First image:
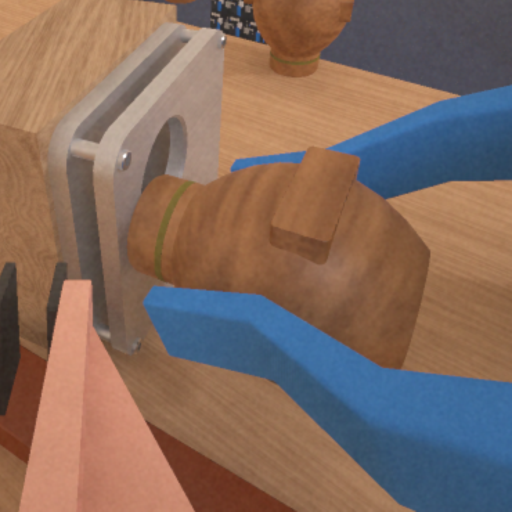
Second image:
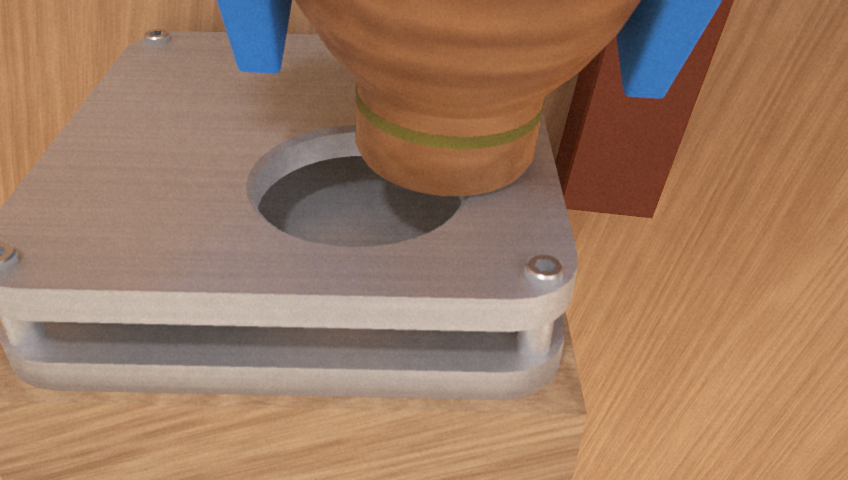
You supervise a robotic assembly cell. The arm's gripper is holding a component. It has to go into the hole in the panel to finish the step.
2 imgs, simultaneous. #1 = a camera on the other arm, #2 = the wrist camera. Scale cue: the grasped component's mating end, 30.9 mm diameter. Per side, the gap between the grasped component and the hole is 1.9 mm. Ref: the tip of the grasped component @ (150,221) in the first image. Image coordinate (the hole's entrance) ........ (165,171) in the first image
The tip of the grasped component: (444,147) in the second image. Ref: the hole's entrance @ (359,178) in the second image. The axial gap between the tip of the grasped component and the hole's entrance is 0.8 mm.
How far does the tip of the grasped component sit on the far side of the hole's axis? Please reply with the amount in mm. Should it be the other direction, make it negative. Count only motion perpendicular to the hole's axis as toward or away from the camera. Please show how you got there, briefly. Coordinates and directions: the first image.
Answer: The first image: tip at (150,221), hole at (165,171)
The second image: tip at (444,147), hole at (359,178)
Let g be the gap along the axis, d the offset away from the first image's camera, and s the offset downward in the first image
s ≈ 16.4 mm
In the first image it looks -0.7 mm out along the axis: 0.95 g + 0.32 d - 0.02 s = -0.7
In the second image it looks 14.8 mm across the axis (right is positive): -0.66 d + 0.75 s = 14.8
Solving: g = 0.9 mm, d = -3.8 mm
Final answer: -3.8
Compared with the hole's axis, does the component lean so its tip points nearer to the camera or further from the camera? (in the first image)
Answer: further
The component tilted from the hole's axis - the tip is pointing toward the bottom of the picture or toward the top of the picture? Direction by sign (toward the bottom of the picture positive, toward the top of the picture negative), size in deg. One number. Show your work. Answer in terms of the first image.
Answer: Tip at (150,221)
50 mm back along its center line: (316,276)
If it were straight, that would be at (317,273)
The difference has a component of 2.9 px toward the bottom of the picture
At about 3.74 px/mm, that's 2.9 / 3.74 = 0.8 mm
Its back end leans asin(0.8 / 50) = 1° that way, so its tip points toward the top of the picture
Final answer: -1
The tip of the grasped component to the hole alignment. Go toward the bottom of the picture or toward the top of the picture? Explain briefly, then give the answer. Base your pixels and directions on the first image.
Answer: Tip at (150,221), hole at (165,171)
Gap along the axis ≈ 0.8 mm
Pushed straight in, it lands at (147,220)
Its miss has a component of 52.6 px toward the bottom of the picture
Scale that way ≈ 3.2 px/mm
Offset = 52.6 / 3.2 = 16.4 mm
Final answer: up
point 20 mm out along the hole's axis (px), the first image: (226,187)
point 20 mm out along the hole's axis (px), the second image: (356,65)
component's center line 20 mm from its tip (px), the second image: (455,38)
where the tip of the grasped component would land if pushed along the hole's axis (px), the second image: (444,151)
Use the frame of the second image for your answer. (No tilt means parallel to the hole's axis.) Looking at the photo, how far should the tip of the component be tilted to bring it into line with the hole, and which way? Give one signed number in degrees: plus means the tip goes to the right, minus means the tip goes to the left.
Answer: 2°
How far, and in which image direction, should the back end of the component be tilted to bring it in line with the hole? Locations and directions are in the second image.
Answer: 2° to the left
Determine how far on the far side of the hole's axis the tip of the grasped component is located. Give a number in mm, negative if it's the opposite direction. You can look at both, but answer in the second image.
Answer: 9.0
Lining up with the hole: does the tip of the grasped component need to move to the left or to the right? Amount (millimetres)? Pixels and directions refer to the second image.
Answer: left, 14.2 mm
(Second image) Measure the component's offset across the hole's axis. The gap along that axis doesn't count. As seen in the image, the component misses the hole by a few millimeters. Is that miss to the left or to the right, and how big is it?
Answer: To the right, 14.2 mm
